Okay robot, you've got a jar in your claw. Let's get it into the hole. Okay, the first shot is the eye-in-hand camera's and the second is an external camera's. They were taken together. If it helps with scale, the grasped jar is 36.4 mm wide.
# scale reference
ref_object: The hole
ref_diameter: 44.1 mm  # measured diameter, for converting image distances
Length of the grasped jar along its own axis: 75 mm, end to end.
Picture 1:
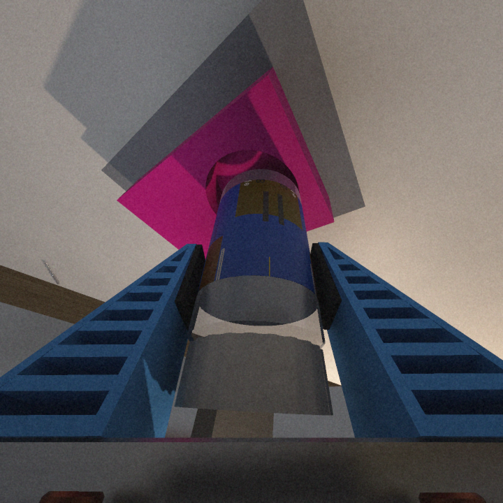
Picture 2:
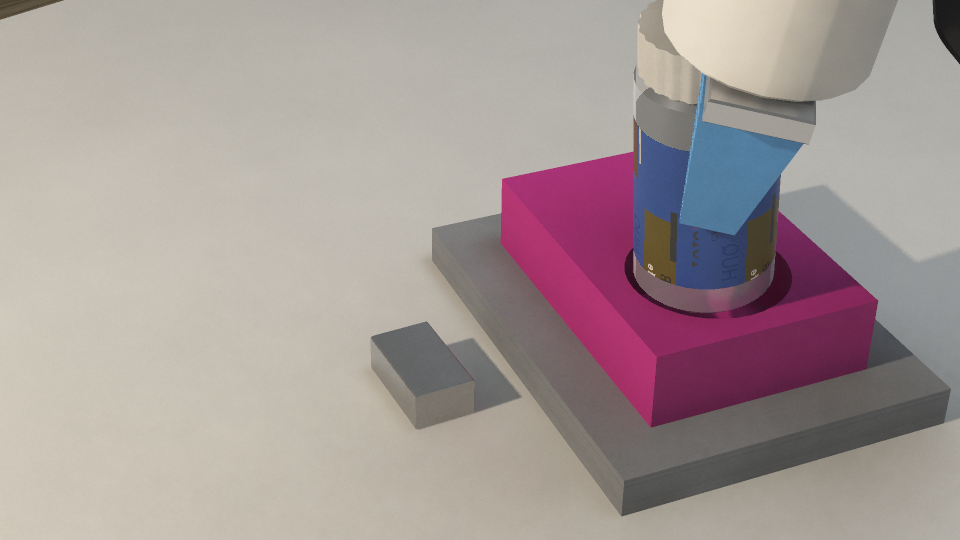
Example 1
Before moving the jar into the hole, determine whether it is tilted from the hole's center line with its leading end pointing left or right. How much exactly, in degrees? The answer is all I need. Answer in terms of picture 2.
right, 3 degrees
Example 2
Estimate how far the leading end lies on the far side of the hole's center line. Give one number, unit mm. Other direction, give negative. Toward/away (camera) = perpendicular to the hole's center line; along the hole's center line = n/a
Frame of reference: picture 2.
-4.5
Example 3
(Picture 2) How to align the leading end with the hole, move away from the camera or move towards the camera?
away
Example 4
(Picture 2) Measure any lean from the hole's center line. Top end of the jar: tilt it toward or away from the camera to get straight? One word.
away
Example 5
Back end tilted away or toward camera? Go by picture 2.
toward
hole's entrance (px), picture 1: [251, 198]
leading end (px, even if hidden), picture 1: [260, 203]
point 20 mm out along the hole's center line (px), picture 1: [244, 226]
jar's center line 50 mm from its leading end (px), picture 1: [256, 306]
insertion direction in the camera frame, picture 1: [0.13, -0.74, 0.67]
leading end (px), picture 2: [703, 274]
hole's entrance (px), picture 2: [707, 271]
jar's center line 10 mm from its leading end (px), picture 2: [704, 243]
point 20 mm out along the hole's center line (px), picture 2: [714, 205]
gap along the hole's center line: 1.8 mm
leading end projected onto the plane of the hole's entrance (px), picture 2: [702, 279]
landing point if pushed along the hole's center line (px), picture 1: [261, 201]
